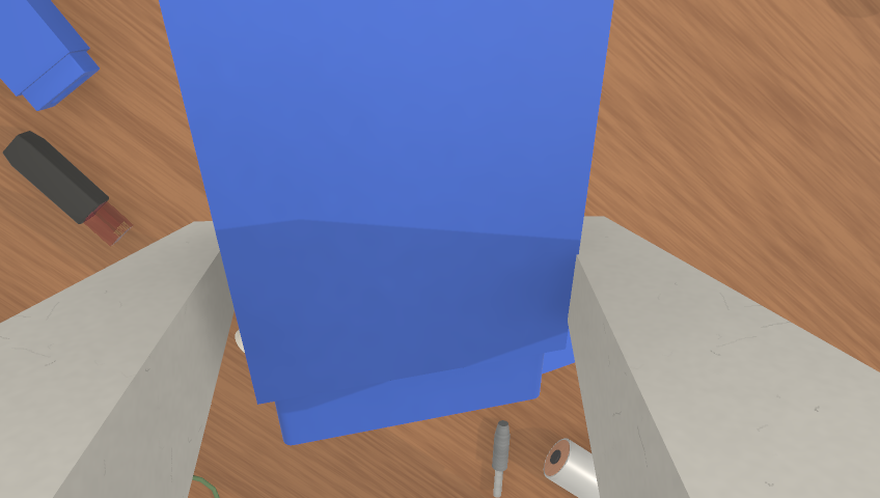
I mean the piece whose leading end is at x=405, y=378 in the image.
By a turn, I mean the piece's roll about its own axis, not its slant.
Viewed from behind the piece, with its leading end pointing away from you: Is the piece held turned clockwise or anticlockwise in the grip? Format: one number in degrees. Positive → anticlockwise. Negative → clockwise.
12
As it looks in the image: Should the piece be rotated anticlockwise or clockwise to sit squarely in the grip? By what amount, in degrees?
12° clockwise
